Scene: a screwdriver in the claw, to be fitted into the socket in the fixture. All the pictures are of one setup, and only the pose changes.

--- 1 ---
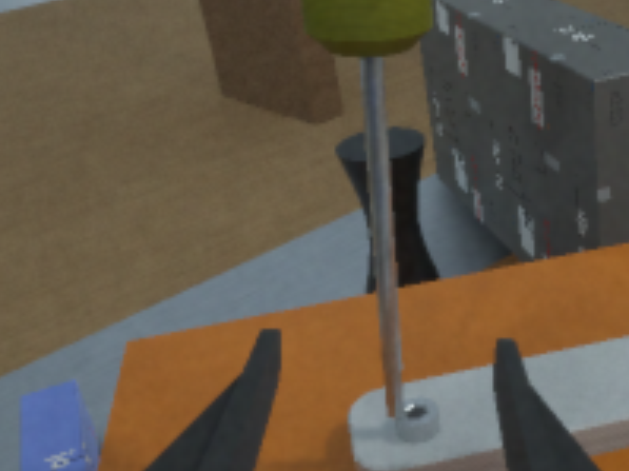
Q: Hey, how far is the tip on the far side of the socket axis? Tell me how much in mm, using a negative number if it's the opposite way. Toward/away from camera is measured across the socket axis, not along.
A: 0

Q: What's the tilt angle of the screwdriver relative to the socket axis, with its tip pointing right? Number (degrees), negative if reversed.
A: -5

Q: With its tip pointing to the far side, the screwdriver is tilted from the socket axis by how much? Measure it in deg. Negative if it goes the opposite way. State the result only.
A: -1

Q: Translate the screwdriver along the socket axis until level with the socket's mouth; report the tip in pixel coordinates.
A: [395, 415]

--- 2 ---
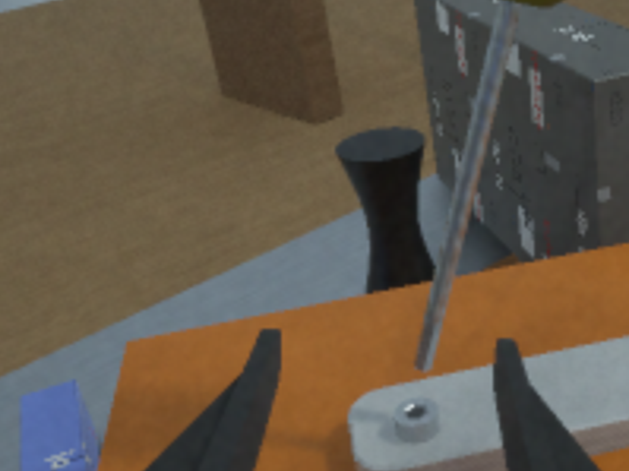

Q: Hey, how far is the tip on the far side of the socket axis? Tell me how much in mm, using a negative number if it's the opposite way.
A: 4

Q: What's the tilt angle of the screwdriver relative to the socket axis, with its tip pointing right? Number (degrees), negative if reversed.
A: -20

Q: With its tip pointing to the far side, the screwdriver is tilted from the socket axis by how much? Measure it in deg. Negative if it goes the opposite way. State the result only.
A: -3

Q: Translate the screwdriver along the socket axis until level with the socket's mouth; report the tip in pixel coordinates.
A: [426, 397]

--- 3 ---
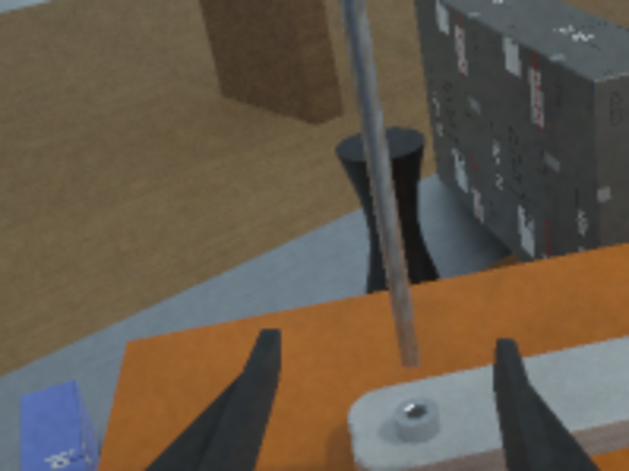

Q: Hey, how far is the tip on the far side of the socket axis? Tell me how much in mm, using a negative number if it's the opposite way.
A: -2

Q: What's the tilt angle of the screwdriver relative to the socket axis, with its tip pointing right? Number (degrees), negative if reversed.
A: 0

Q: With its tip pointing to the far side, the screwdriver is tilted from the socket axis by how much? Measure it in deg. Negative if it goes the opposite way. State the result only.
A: 0

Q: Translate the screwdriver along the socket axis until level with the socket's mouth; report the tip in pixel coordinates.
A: [420, 417]

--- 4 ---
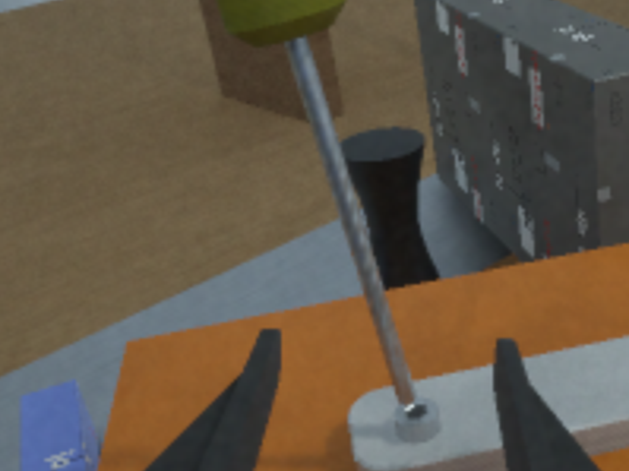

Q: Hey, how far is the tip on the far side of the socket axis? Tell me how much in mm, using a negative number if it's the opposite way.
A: 0

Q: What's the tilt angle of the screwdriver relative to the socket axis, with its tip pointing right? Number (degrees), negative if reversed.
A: 7

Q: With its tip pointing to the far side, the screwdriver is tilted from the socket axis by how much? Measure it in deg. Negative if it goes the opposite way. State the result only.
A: -7

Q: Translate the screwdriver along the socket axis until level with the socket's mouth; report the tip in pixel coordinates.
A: [410, 412]

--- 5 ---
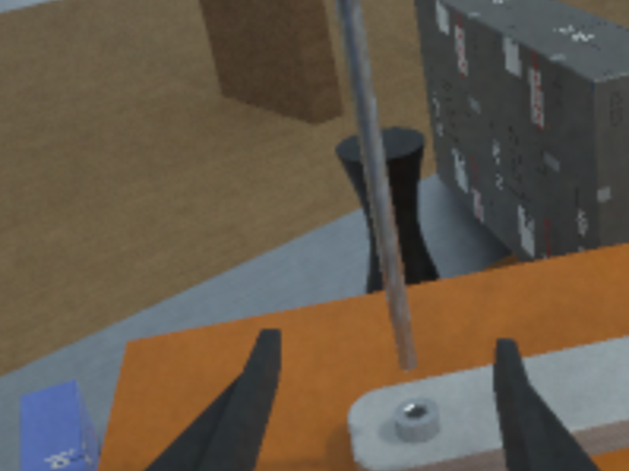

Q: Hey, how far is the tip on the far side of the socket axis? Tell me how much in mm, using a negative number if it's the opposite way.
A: 0

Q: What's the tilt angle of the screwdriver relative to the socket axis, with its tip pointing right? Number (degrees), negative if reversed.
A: 0

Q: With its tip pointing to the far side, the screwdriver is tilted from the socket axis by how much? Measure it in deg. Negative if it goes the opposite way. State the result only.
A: 0

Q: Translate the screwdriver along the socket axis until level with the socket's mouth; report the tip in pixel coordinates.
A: [415, 411]

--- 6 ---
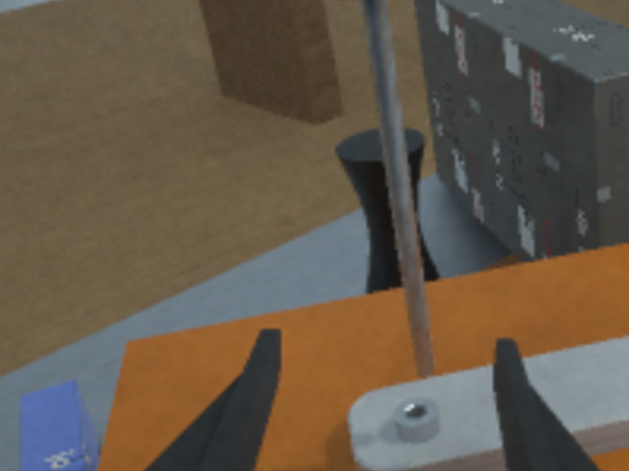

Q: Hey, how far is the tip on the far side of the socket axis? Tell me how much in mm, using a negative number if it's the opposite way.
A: -3

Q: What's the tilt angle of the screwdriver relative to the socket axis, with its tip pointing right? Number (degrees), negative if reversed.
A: -1

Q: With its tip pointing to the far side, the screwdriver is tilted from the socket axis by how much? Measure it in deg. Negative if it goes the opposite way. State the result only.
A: 2

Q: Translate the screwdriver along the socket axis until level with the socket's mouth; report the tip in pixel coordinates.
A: [433, 418]

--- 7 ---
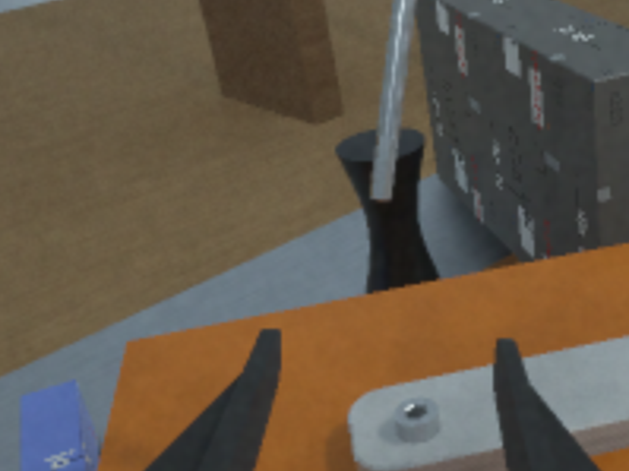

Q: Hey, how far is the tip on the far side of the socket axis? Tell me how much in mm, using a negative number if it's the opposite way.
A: 0

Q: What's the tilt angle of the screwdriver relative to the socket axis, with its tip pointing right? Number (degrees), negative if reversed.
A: -16

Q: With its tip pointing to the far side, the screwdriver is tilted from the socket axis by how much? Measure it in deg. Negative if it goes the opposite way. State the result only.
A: -15

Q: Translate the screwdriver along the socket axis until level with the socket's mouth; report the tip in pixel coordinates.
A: [415, 411]

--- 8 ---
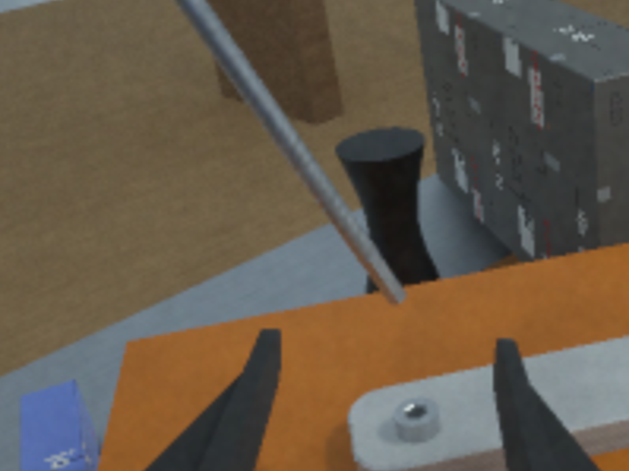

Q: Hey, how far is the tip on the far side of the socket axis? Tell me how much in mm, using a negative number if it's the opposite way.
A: -1

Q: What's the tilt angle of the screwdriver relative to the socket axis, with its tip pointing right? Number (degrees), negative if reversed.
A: 21

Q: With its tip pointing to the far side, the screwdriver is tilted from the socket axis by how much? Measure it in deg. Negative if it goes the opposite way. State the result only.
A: 4

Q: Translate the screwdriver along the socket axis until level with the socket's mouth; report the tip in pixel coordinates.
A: [417, 414]
